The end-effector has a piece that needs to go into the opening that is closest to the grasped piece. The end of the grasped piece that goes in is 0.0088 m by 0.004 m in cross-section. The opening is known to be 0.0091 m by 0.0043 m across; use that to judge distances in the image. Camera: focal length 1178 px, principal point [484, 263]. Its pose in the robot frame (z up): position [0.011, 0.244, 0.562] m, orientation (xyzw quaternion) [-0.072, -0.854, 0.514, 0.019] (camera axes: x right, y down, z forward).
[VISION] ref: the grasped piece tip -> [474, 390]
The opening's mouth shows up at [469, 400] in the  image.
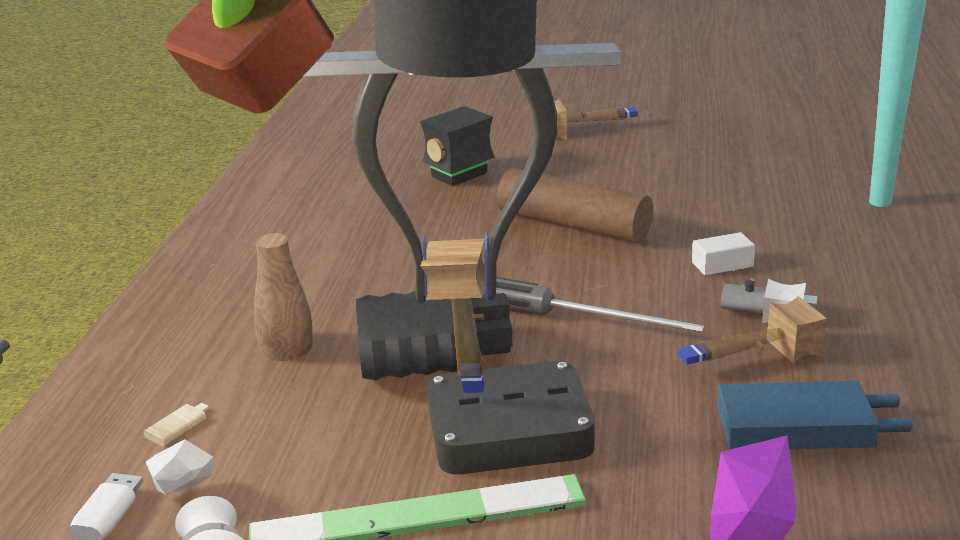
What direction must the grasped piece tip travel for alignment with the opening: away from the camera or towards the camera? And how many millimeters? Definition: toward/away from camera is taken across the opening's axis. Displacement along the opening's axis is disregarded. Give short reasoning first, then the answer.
Tip at [474, 390], opening at [469, 400]
Gap along the axis ≈ 5.1 mm
Pushed straight in, it lands at [474, 400]
Its miss has a component of 0.4 px away from the camera
Scale that way ≈ 1.3 px/mm
Offset = 0.4 / 1.3 = 0.3 mm
Final answer: 0.3 mm towards
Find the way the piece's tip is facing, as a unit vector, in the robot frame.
[-0.08, 0.00, -1.00]
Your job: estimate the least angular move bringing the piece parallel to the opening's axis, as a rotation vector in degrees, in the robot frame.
[0, -5, 0]
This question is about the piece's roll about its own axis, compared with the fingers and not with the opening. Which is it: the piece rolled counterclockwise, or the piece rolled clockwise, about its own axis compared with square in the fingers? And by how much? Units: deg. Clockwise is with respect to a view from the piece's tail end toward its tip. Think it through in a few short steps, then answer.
Across its tip, its midline runs from [464, 390] to [483, 390]
Square in the fingers, that would run from [464, 392] to [483, 388]
So it's rolled about 16° clockwise
Final answer: 16° clockwise
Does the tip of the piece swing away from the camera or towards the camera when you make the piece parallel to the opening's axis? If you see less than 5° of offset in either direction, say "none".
none
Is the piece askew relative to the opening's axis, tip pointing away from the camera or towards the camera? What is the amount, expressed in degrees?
0°
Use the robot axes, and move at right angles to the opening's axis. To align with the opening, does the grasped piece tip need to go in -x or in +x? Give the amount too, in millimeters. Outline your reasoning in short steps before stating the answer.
Move right ≈ -2.2 mm, along [-0.99, 0.10, 0.00]
Move away from the camera ≈ -0.3 mm, along [-0.10, -0.99, 0.00]
x: -2.2 × -0.99 + -0.3 × -0.1 = 2.2 mm
Final answer: 2.2 mm +x
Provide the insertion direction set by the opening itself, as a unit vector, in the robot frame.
[0.00, 0.00, -1.00]
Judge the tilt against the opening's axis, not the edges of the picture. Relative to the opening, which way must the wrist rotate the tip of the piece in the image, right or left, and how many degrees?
Left, 5 degrees
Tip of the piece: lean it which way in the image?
Left
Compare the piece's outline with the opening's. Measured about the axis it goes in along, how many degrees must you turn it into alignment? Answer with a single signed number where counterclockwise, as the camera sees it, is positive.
+16 degrees
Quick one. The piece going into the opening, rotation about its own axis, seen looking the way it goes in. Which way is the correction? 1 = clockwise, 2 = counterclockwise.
2
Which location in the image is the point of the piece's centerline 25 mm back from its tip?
[466, 342]
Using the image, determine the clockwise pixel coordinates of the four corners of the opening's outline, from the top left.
[458, 399], [479, 396], [480, 402], [460, 404]
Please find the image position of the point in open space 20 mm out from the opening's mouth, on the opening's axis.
[467, 362]
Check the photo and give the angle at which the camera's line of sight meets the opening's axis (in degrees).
55
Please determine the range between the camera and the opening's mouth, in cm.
52.0 cm
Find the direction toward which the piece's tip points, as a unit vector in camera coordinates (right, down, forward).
[0.12, 0.87, 0.47]
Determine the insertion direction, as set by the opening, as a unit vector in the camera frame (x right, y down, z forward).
[0.04, 0.88, 0.47]
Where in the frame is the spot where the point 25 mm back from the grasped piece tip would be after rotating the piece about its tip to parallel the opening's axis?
[471, 341]
